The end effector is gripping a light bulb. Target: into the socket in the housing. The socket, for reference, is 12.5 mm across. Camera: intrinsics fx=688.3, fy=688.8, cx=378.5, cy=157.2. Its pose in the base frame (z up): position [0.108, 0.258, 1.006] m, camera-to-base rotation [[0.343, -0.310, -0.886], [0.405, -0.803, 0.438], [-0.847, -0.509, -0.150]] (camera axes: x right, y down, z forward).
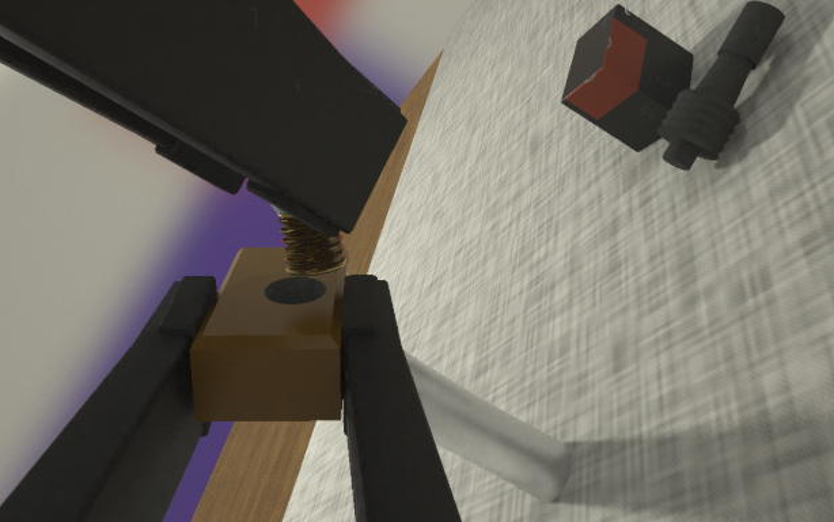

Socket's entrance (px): (295, 290)
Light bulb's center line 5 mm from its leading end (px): (312, 242)
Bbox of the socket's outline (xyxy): [263, 277, 326, 304]
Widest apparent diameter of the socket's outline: 63 px
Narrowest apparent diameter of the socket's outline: 27 px
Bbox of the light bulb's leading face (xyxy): [286, 259, 346, 277]
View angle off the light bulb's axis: 75.7°
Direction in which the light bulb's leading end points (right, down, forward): [0.13, 0.99, 0.10]
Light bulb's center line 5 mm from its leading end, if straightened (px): (316, 243)
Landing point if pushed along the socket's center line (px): (317, 298)
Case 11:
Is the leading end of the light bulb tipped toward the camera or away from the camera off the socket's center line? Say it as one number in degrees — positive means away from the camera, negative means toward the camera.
-9.4
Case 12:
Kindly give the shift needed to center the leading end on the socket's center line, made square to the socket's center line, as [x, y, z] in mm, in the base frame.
[-4.6, 0.4, 4.0]
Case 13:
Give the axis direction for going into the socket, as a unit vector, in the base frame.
[-0.52, -0.67, -0.53]
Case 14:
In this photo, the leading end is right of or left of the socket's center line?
Right
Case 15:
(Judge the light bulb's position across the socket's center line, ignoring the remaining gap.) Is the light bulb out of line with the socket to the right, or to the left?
right
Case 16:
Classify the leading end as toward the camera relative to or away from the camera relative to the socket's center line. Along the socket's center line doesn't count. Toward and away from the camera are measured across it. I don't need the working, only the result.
Toward
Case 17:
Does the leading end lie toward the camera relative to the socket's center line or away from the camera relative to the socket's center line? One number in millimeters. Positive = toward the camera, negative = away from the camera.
4.3
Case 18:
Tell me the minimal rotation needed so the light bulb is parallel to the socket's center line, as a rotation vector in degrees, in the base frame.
[-3, 8, -7]
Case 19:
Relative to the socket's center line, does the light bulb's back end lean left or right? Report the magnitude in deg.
Left, 6.5°
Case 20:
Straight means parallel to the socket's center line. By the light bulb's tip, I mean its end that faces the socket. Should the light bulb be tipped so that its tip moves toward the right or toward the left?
Its tip should move toward the left.
